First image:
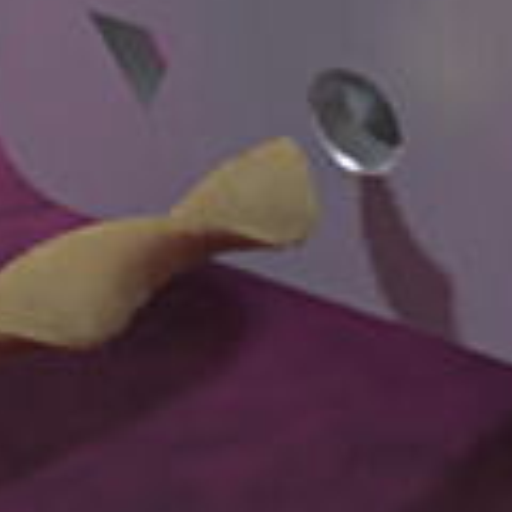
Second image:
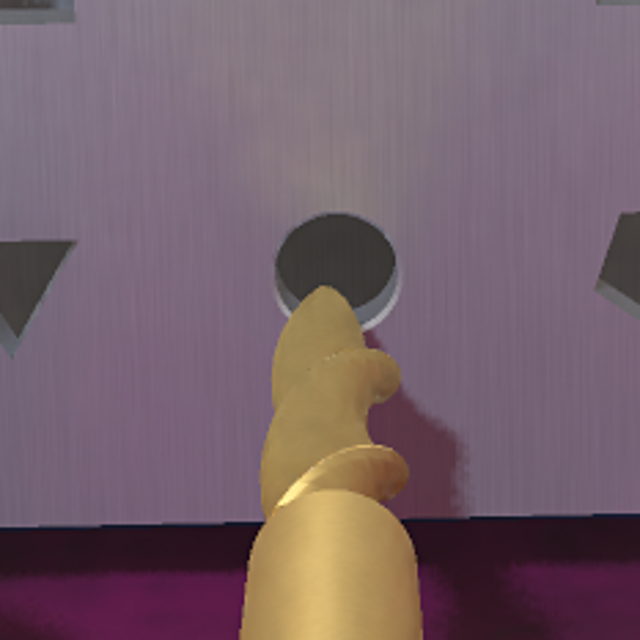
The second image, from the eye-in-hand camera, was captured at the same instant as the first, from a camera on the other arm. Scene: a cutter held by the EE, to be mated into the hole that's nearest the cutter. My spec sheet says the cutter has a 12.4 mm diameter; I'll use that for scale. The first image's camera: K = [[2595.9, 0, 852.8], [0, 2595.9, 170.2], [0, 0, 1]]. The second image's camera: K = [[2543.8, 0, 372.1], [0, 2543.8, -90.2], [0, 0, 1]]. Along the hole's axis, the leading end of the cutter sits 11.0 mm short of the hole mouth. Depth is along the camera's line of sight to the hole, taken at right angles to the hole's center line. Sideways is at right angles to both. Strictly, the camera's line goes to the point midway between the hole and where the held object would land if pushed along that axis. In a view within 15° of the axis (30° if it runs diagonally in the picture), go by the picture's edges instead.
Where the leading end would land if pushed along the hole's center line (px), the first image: (356, 146)
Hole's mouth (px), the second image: (336, 274)
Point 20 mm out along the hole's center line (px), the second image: (338, 347)
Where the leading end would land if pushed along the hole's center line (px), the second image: (336, 304)
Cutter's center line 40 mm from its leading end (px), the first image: (37, 311)

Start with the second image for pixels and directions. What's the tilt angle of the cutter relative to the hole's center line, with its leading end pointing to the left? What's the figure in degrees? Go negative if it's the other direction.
-0.6

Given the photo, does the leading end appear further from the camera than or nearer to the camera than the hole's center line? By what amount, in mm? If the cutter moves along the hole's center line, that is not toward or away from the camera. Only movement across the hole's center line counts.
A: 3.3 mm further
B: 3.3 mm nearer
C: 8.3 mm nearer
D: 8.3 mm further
A

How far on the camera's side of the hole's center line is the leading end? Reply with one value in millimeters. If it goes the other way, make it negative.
-3.3
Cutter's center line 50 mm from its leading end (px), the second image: (334, 497)

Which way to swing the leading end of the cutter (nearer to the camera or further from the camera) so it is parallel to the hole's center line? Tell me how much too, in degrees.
Nearer, 8.0 degrees

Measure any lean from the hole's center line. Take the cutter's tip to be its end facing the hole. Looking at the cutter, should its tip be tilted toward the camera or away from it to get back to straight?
toward
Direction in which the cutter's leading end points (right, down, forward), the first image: [0.50, -0.32, 0.81]
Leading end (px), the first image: (296, 187)
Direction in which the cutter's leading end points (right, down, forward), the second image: [-0.01, -0.07, 1.00]
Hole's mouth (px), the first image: (354, 122)
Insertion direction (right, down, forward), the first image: [0.49, -0.44, 0.75]
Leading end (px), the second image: (337, 344)
